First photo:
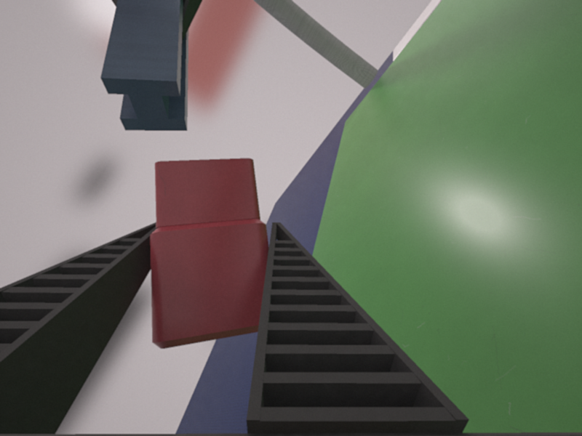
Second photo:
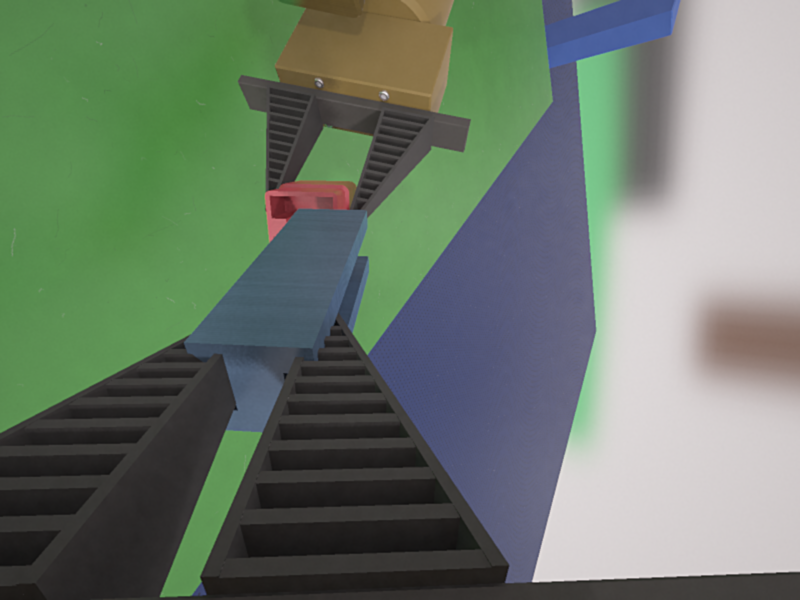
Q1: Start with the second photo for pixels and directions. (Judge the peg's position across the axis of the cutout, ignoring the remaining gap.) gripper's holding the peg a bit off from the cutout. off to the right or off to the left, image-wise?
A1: to the right

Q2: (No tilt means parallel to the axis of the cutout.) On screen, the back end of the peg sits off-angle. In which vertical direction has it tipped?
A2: Down

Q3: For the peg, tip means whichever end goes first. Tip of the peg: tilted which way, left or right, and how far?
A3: 2° to the right

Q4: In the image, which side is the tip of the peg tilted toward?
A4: Right
